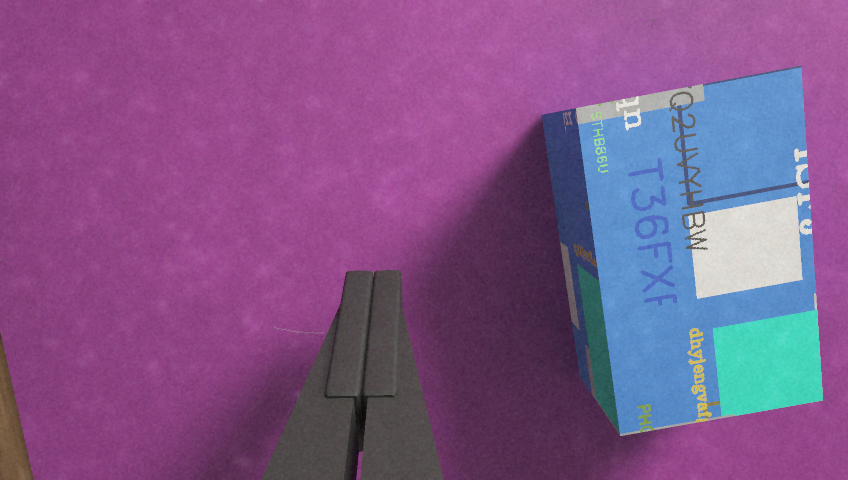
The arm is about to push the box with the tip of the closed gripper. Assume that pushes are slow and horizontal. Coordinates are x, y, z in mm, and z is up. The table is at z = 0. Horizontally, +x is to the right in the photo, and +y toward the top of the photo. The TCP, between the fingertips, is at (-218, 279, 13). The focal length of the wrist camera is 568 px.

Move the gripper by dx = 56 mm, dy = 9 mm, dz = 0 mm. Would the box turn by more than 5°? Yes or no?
No

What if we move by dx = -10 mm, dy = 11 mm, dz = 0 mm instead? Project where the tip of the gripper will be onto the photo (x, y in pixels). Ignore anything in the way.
(330, 247)

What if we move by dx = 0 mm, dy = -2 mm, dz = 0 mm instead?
(375, 305)

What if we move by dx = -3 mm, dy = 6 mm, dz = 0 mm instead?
(362, 268)
